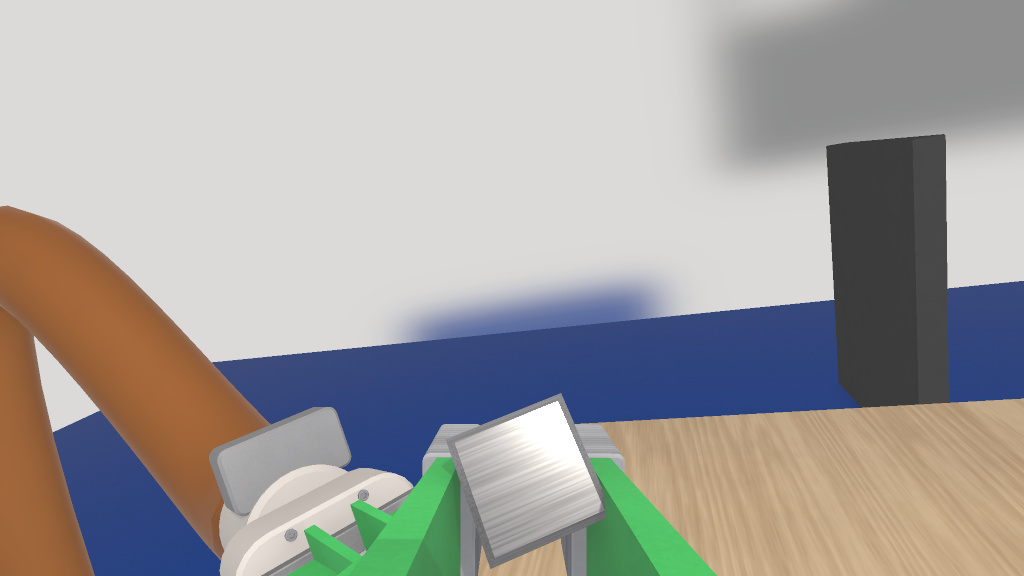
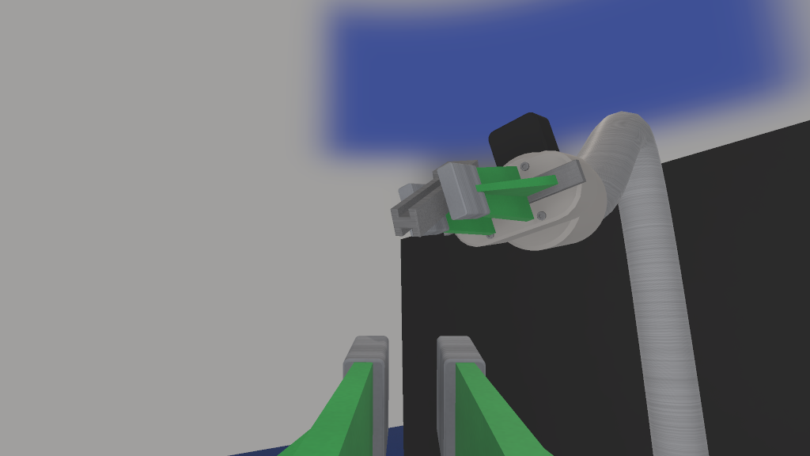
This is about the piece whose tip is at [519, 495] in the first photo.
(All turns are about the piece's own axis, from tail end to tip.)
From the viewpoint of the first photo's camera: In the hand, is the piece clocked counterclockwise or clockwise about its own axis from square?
Counterclockwise
